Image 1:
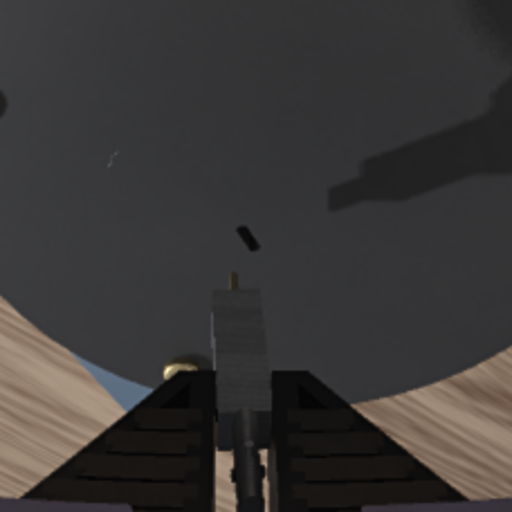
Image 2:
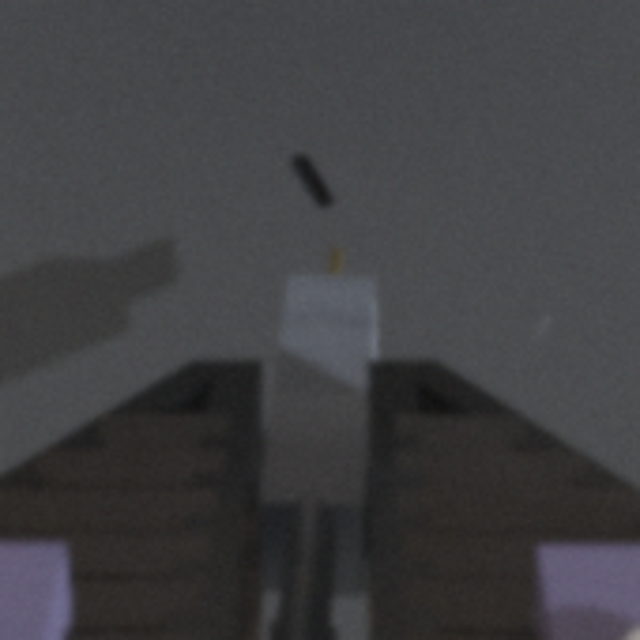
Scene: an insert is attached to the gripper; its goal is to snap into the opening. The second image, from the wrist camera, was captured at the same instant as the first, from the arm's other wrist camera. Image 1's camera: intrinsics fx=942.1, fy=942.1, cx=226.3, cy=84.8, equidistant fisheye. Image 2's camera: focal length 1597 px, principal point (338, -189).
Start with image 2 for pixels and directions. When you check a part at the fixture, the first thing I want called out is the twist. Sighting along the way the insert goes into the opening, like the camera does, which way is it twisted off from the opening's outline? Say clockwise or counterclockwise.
clockwise
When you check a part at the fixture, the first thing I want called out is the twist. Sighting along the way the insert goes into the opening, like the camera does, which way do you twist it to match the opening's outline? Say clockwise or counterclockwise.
counterclockwise
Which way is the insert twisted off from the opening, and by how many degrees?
Clockwise, 28°
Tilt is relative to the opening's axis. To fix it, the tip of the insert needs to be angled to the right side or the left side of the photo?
It needs to be angled to the left side.
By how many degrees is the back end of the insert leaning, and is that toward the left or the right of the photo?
3°, toward the left.
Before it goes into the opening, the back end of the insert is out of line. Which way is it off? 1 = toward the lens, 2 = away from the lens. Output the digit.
2
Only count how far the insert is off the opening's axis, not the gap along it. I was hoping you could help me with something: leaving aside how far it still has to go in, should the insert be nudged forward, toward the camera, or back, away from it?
forward
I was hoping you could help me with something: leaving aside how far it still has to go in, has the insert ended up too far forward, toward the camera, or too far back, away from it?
back
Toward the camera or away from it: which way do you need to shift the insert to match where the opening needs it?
Toward
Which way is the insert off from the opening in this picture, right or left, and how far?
Right, 2 mm
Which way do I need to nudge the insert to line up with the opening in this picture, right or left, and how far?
Left, 2 mm
